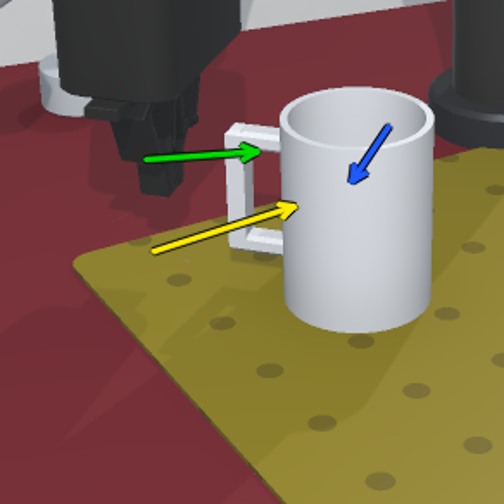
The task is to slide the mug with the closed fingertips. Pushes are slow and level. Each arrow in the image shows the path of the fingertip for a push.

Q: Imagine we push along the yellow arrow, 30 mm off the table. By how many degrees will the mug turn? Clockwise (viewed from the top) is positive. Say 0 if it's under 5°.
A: 43
